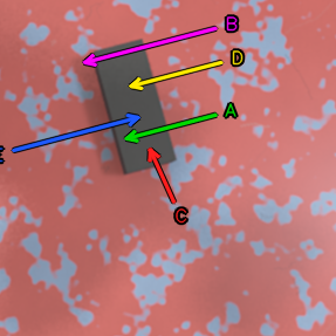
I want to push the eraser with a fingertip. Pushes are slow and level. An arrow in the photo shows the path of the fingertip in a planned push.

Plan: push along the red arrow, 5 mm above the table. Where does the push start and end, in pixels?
From [173, 201] to [150, 149]

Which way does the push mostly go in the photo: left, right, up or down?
up

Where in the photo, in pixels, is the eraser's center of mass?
[132, 108]

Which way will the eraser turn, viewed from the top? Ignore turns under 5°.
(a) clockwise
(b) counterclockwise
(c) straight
c
